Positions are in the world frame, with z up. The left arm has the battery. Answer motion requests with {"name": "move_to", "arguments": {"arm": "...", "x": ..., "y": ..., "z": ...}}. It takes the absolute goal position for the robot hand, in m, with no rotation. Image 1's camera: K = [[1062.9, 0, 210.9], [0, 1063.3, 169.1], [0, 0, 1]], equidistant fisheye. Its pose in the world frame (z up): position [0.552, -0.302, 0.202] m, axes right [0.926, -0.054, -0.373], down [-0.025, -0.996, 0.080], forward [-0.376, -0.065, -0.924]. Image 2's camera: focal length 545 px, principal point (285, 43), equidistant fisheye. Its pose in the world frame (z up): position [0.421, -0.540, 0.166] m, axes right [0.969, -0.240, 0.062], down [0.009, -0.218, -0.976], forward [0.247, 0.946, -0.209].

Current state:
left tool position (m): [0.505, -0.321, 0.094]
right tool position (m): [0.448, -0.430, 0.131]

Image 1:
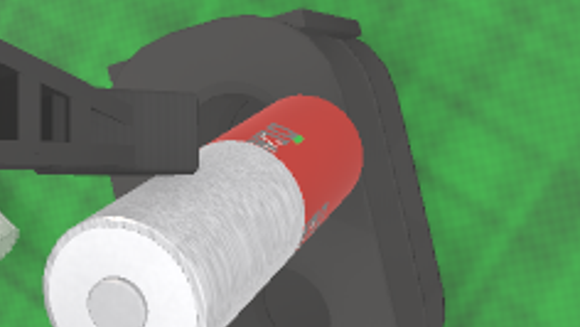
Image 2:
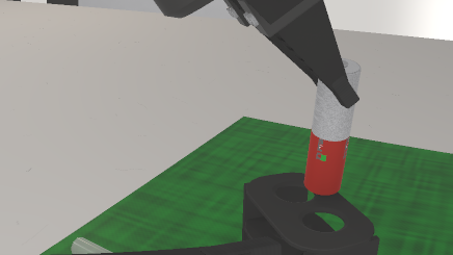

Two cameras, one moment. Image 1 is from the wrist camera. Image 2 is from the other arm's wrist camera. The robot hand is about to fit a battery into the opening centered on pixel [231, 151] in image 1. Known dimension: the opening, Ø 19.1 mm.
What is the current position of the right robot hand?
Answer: [0.448, -0.430, 0.131]
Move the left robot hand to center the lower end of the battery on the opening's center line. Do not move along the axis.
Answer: {"name": "move_to", "arguments": {"arm": "left", "x": 0.492, "y": -0.321, "z": 0.094}}
